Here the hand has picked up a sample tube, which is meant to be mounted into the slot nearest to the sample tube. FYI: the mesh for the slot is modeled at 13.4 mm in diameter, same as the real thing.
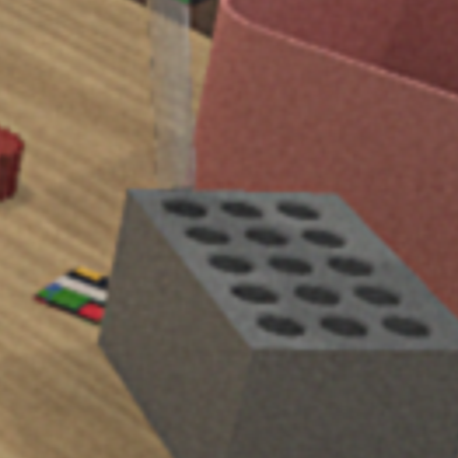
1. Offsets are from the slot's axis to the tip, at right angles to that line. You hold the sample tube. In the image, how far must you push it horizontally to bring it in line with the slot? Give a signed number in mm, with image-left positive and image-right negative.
-3.5 mm
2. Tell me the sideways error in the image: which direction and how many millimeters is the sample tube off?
Left, 3.5 mm
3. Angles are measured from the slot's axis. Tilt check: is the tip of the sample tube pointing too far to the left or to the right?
right
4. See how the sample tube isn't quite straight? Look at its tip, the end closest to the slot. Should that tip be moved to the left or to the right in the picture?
Left
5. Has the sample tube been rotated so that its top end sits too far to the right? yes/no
no
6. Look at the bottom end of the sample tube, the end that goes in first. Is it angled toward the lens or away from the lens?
toward
